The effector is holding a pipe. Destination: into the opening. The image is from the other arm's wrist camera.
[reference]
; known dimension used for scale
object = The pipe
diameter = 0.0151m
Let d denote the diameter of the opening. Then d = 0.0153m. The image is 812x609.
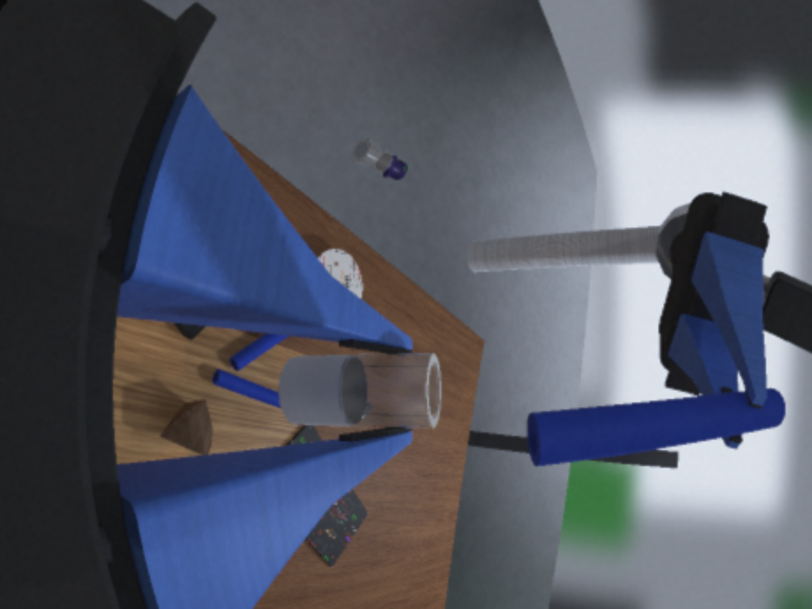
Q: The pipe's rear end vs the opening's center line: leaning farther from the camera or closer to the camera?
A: Farther

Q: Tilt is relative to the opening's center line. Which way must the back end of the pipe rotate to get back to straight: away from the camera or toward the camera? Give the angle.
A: Toward the camera, 11.0°

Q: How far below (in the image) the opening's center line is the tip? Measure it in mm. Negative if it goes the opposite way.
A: 14

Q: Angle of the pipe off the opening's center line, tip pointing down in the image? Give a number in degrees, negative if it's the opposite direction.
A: 5.1

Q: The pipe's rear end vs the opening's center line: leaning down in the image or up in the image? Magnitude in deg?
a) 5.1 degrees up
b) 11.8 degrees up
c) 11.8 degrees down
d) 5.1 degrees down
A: a

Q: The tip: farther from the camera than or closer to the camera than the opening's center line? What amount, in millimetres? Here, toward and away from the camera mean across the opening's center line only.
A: Hard to tell from this view: somewhere between 11 mm closer and 1 mm farther. A closer look or another angle would help.
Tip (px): (533, 439)
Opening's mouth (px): (434, 390)
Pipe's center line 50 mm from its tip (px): (683, 421)
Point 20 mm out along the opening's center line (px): (500, 390)
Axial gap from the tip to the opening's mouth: 29 mm
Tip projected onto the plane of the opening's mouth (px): (428, 439)
